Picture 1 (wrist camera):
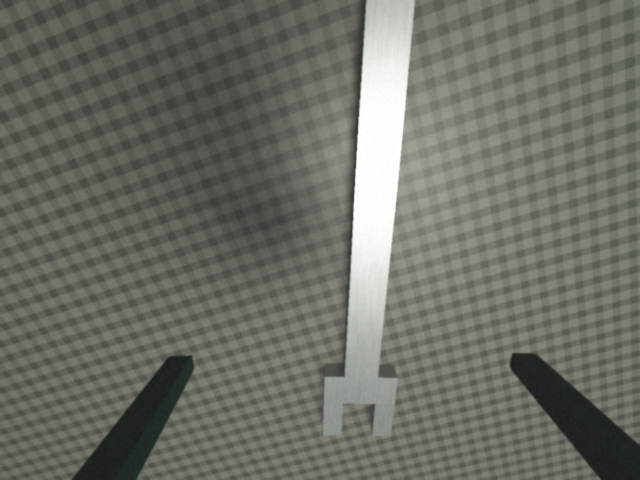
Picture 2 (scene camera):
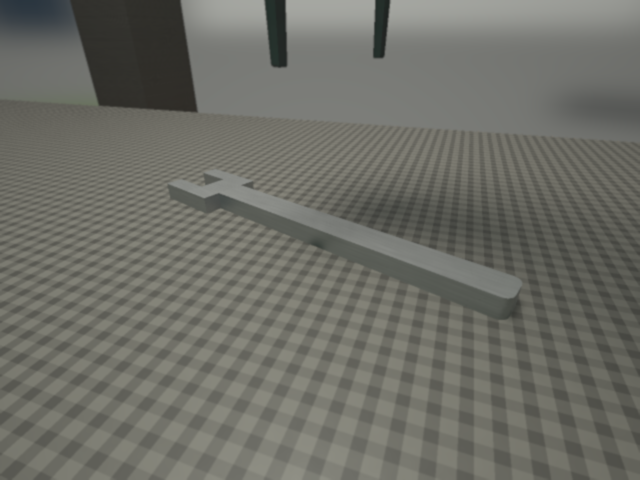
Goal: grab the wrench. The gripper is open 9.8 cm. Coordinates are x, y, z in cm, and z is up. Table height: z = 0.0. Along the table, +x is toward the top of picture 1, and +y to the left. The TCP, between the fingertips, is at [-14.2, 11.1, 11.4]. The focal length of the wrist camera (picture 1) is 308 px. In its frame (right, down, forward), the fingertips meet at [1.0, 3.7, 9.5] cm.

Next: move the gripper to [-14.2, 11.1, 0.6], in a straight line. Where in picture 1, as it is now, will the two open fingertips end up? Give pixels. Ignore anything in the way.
[258, 247] and [411, 246]

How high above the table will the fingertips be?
0.6 cm

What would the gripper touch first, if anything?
Nothing

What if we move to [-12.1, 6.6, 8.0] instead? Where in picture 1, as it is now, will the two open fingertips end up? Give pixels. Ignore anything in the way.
[334, 257] and [582, 256]

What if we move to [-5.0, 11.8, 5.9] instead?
[201, 67] and [453, 66]

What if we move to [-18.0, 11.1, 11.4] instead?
[207, 452] and [490, 450]

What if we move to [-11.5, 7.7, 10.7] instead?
[303, 271] and [622, 270]

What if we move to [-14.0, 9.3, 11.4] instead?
[252, 357] and [570, 355]

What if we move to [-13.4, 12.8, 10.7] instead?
[146, 327] and [448, 325]

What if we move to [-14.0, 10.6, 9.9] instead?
[224, 328] and [499, 326]

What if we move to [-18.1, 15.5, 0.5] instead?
[197, 301] and [340, 300]
